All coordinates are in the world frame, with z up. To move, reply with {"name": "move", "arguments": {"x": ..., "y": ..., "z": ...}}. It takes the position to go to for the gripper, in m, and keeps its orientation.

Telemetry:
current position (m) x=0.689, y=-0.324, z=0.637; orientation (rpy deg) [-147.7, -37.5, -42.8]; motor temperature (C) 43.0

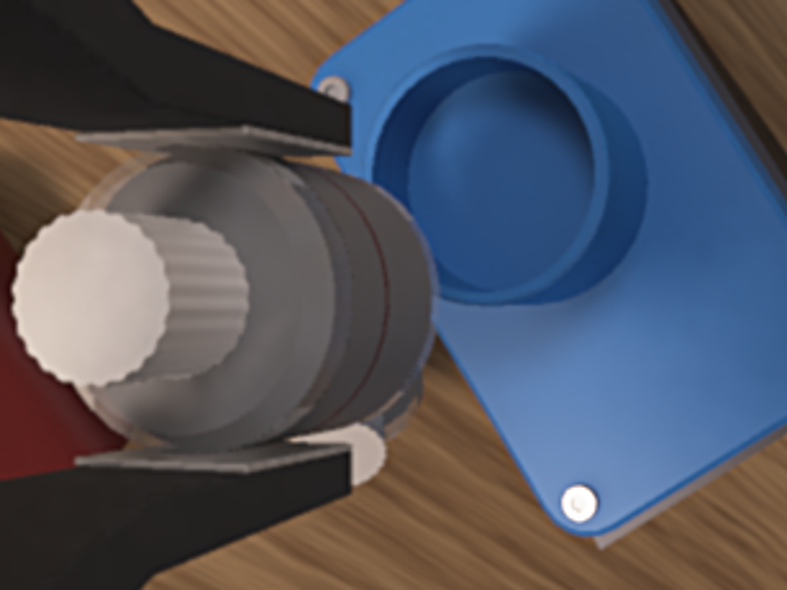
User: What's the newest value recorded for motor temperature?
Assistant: 43.0 C

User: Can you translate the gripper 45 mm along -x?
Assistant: {"name": "move", "arguments": {"x": 0.644, "y": -0.324, "z": 0.637}}
